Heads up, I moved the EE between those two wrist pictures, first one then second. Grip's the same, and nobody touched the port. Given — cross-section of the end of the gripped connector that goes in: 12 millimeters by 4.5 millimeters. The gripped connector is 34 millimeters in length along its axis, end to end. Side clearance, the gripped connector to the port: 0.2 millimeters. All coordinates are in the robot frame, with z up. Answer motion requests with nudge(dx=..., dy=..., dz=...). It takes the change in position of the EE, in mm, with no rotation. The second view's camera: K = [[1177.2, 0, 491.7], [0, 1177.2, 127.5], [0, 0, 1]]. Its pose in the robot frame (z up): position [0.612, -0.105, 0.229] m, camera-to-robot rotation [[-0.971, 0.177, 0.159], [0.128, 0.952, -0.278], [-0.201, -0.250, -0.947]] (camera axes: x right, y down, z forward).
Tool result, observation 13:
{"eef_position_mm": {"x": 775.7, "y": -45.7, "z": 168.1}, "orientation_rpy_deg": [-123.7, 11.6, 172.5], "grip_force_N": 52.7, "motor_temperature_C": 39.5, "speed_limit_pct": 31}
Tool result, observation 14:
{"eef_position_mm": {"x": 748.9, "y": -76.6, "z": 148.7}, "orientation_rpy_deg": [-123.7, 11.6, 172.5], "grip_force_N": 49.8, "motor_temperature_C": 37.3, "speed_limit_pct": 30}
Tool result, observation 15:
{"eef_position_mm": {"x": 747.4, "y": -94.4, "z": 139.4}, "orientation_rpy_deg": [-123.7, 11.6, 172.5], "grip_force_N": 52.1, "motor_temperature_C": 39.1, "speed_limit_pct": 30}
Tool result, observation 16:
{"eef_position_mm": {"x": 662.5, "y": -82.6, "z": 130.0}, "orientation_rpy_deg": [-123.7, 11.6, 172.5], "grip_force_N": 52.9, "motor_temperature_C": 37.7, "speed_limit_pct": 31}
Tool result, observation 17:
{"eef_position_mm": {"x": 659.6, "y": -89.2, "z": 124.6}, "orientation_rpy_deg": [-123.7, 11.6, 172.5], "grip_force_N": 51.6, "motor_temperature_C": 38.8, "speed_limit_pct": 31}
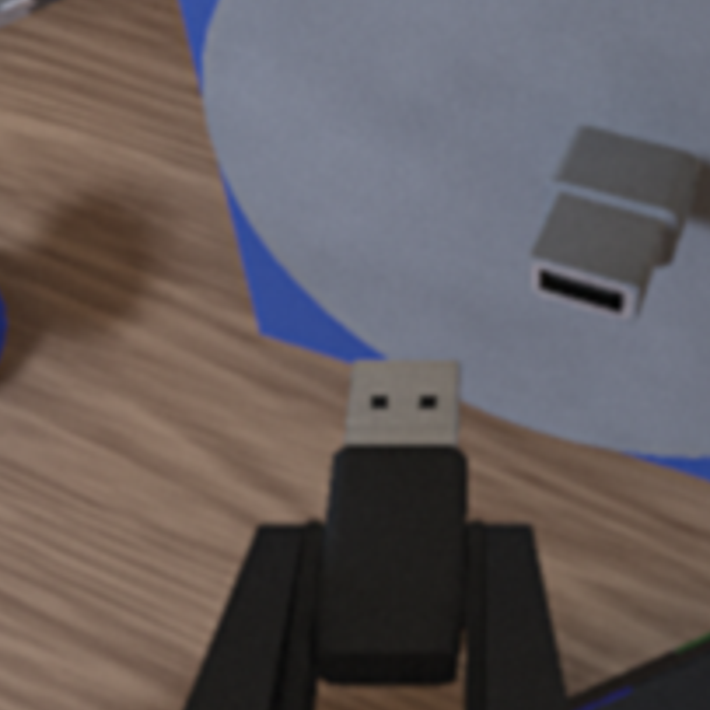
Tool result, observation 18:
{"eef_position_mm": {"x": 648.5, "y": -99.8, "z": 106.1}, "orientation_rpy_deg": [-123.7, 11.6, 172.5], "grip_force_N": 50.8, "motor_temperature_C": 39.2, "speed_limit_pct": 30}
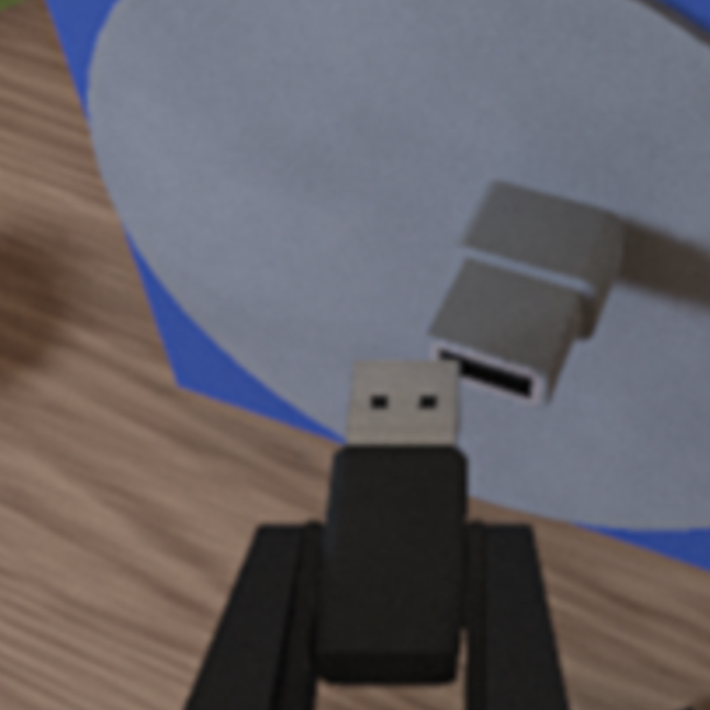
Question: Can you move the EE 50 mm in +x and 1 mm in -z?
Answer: nudge(dx=50.0, dy=0.0, dz=-1.0)
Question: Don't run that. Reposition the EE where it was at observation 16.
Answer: nudge(dx=14.0, dy=17.2, dz=23.9)
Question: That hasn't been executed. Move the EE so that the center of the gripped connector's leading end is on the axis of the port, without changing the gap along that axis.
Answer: nudge(dx=-3.7, dy=6.8, dz=-7.1)
